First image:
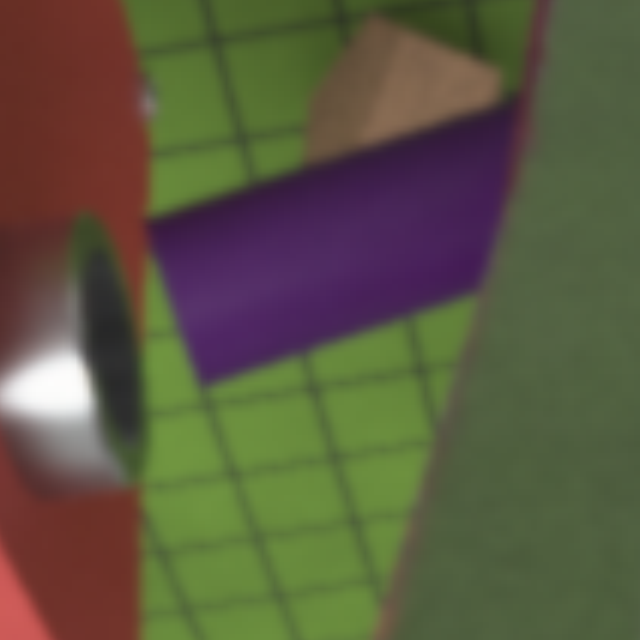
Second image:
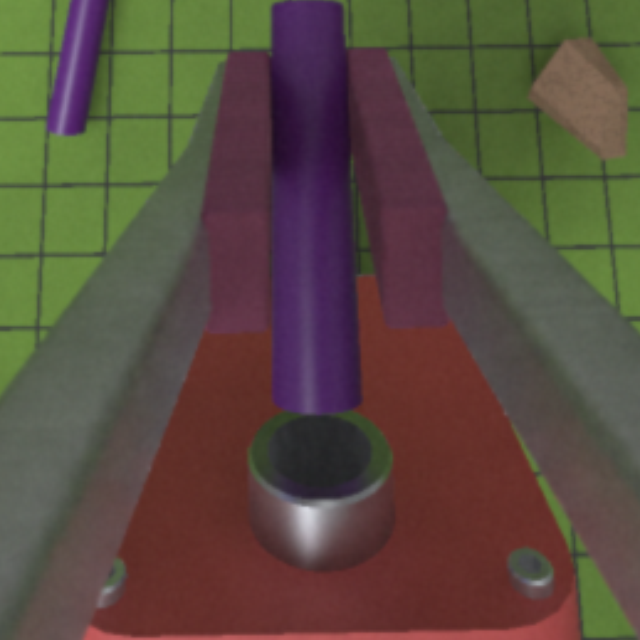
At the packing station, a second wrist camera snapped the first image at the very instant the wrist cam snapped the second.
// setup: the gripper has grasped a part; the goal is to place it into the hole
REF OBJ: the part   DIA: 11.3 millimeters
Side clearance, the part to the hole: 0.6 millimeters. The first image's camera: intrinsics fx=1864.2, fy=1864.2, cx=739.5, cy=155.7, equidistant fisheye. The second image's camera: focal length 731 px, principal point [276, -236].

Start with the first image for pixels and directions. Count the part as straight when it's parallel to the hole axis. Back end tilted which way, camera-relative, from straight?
Away from the camera.
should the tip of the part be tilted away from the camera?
yes
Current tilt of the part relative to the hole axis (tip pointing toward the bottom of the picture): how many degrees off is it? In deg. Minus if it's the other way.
+9
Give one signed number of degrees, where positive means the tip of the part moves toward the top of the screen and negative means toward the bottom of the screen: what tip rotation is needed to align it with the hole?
9
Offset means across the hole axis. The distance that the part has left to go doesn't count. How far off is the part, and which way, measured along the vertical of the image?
2.0 mm toward the top
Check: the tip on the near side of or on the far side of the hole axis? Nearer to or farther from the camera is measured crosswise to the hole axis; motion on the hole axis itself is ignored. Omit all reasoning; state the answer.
far side
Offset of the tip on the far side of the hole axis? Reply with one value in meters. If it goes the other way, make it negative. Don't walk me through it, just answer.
+0.0021
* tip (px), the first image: [170, 305]
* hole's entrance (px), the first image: [115, 347]
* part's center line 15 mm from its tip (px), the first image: [394, 229]
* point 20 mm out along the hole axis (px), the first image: [431, 294]
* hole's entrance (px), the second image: [319, 448]
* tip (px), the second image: [317, 398]
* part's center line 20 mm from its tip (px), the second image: [312, 211]
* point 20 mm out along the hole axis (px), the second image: [314, 260]
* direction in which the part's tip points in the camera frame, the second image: [0.01, 0.90, -0.44]
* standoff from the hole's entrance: 0.0036 m
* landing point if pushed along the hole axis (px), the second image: [318, 431]
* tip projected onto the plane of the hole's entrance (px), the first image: [116, 314]
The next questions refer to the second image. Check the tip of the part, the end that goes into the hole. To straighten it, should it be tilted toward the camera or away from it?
Away from it
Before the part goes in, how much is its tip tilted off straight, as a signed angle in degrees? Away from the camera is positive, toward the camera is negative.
-14°
